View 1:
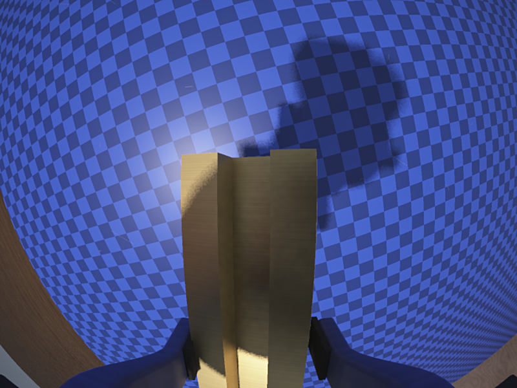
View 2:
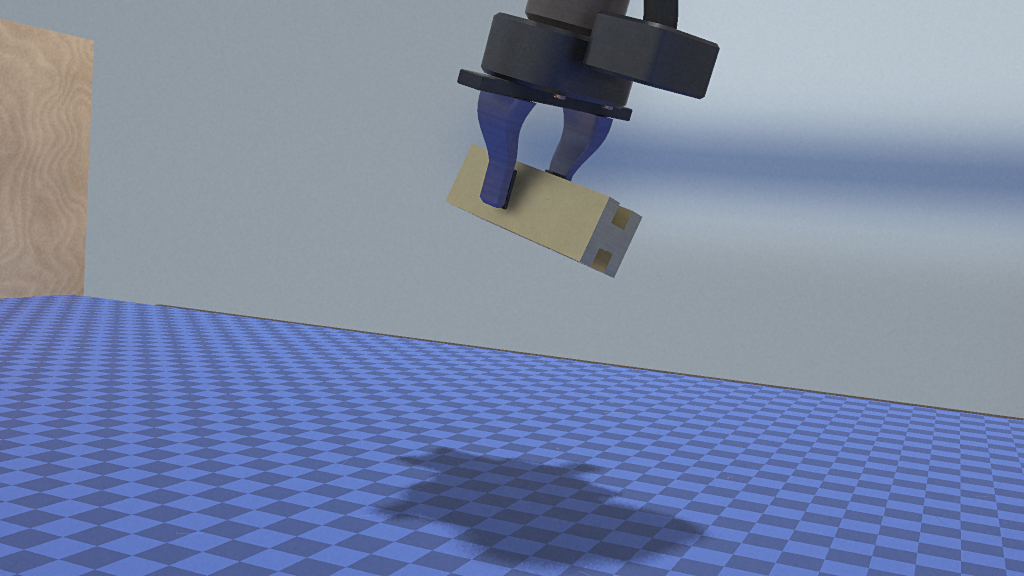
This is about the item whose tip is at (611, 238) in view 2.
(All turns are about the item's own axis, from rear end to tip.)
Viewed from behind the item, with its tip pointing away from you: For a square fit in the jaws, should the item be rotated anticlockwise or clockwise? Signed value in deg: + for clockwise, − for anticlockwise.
+15
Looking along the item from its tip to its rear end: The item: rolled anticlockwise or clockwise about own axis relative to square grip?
clockwise
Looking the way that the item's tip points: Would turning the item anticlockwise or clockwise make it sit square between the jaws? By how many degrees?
clockwise, 15°
